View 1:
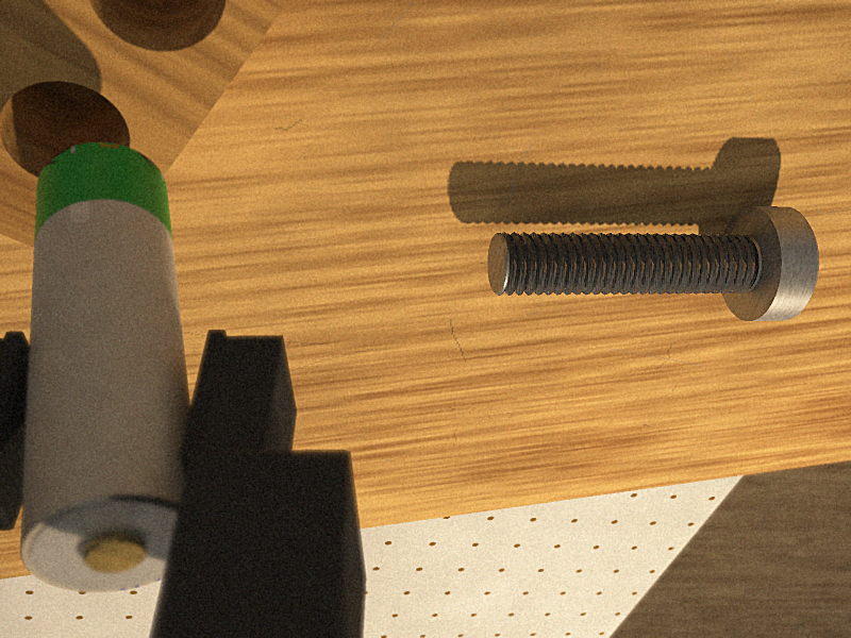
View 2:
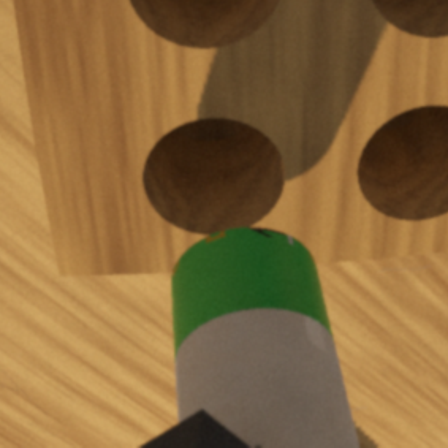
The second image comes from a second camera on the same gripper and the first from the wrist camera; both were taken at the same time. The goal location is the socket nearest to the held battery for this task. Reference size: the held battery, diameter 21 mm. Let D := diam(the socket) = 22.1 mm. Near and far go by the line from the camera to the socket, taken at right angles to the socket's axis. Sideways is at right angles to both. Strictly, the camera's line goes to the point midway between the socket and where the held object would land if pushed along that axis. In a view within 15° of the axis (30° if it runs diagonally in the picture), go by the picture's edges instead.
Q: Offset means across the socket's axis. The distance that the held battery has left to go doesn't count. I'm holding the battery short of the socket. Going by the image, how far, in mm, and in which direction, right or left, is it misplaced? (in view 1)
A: 7.4 mm, right
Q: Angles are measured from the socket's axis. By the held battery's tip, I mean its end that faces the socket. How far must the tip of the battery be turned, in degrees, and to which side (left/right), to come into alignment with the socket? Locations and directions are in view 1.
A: 5 degrees, right
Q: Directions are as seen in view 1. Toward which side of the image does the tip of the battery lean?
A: Left
